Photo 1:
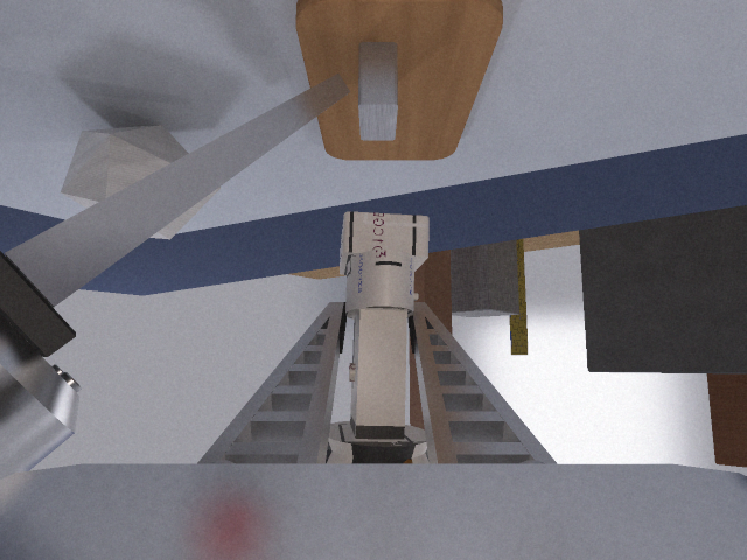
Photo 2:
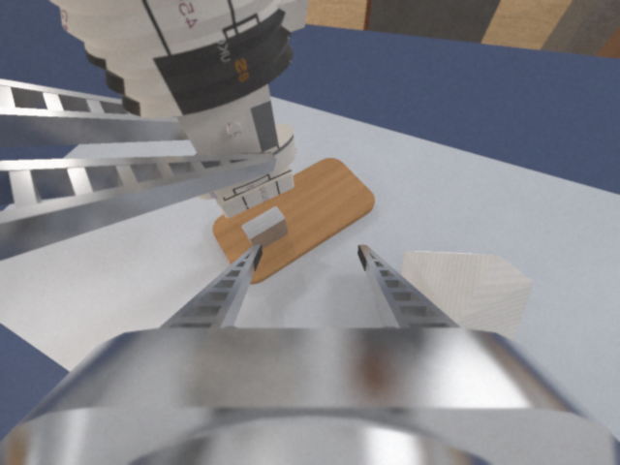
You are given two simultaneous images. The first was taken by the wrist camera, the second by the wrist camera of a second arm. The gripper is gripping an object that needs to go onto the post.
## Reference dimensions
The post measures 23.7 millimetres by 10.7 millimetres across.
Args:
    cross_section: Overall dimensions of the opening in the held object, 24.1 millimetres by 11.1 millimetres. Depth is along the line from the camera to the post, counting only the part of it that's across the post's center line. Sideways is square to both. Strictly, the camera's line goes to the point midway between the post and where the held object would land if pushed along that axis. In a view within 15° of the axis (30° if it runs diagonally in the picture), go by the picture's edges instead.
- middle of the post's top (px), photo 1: (378, 123)
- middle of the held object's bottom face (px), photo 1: (380, 230)
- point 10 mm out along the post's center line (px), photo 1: (378, 156)
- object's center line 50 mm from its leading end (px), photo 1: (375, 410)
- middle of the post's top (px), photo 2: (263, 222)
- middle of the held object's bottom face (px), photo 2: (252, 186)
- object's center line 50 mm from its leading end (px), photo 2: (217, 90)
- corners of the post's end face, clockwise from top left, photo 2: (240, 225), (276, 205), (285, 218), (249, 239)
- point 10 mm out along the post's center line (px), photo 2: (259, 212)
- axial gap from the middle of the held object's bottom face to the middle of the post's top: 31.3 mm
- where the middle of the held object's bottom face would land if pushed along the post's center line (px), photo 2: (265, 219)
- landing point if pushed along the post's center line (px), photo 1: (380, 126)

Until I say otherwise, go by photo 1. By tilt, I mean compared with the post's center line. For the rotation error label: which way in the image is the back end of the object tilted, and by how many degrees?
Left, 2°

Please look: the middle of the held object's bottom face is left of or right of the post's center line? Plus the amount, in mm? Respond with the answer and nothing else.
right, 0.7 mm

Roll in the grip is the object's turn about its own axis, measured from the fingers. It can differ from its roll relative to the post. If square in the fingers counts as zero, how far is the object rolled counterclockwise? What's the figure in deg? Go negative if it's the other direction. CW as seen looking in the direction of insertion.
-5

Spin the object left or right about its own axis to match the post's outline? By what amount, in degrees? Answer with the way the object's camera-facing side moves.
left, 5 deg

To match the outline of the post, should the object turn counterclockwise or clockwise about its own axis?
counterclockwise

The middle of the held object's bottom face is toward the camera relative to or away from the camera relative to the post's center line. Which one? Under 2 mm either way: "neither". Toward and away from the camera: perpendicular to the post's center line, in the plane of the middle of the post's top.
neither

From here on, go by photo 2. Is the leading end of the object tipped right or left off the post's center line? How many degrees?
0 deg
